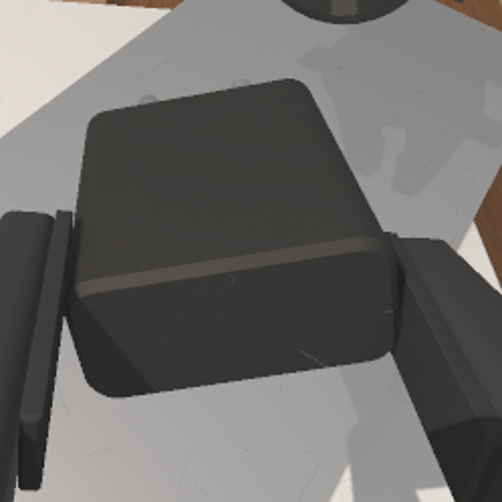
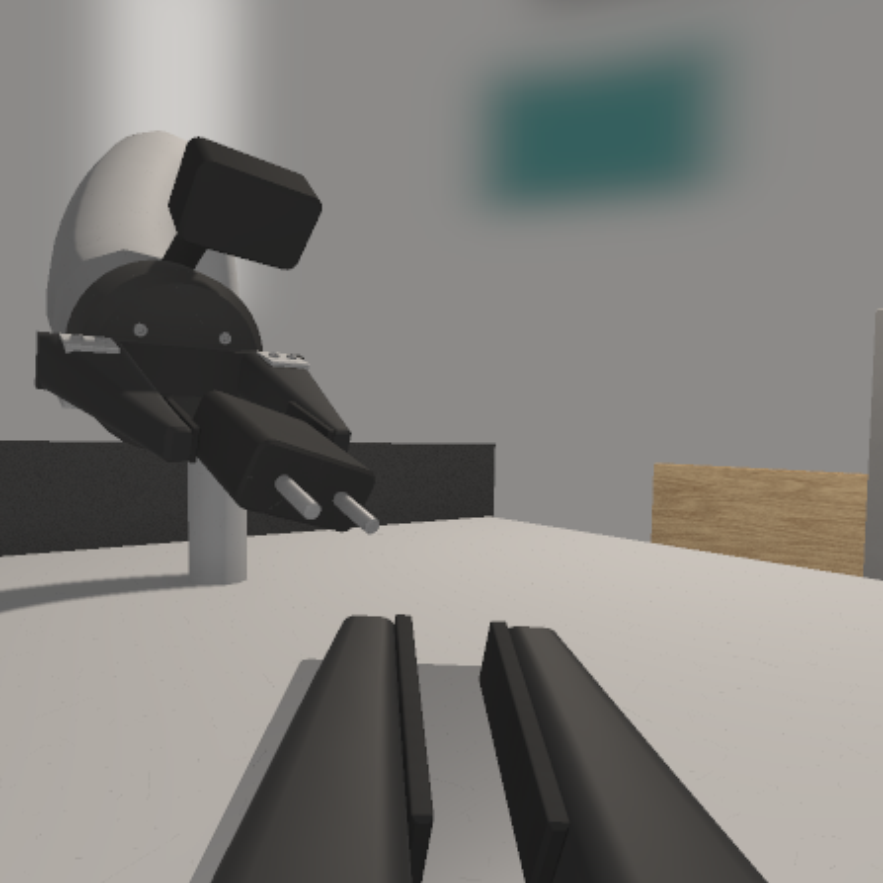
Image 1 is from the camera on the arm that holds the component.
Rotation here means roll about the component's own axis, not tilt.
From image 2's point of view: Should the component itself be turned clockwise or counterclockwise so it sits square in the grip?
counterclockwise

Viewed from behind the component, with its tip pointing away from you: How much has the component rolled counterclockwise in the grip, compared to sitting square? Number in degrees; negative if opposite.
16

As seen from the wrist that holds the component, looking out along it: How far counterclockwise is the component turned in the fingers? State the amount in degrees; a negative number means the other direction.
16

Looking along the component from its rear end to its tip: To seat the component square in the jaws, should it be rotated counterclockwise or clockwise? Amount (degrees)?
clockwise, 16 degrees

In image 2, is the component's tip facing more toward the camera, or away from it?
toward
